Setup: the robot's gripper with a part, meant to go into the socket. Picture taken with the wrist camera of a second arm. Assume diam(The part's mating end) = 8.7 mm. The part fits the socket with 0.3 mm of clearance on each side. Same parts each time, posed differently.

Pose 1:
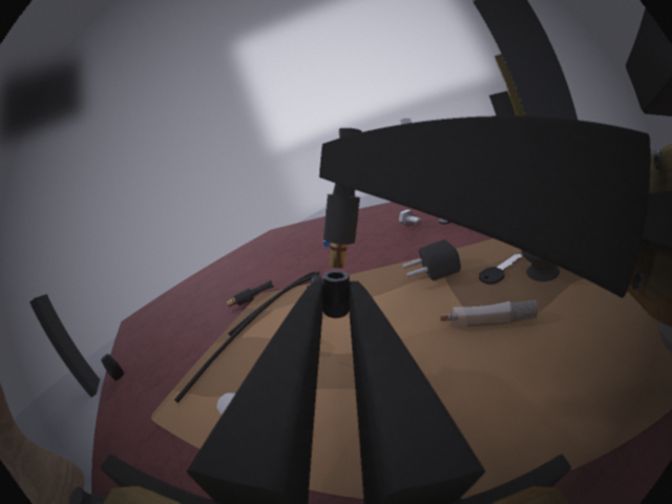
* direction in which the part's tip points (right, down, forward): [-0.10, 0.95, 0.29]

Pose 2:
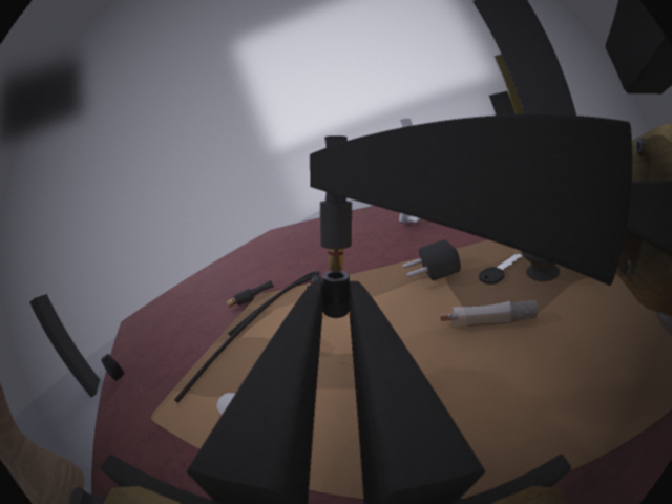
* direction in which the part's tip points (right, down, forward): [0.00, 0.95, 0.31]

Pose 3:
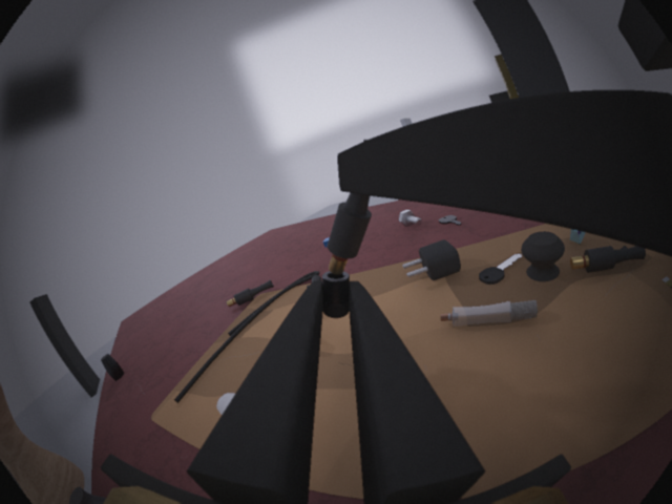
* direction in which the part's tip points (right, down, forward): [-0.25, 0.81, 0.53]

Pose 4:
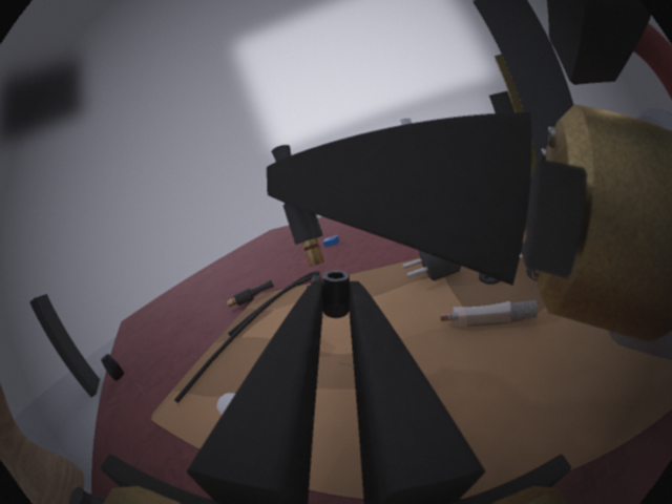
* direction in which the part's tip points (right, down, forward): [0.31, 0.95, 0.06]

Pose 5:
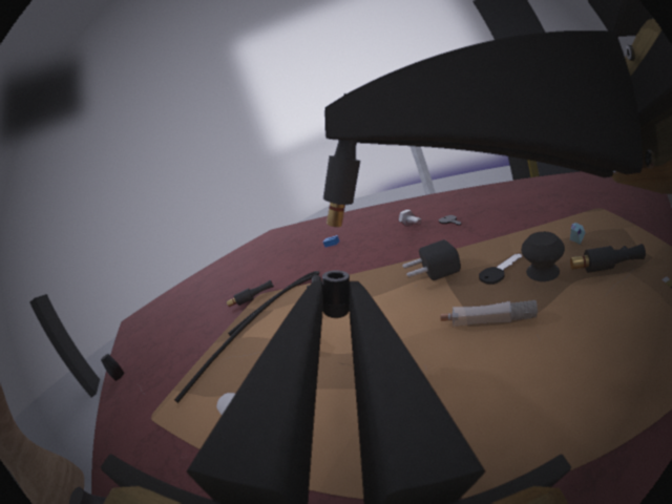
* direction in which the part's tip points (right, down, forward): [-0.15, 0.89, 0.44]
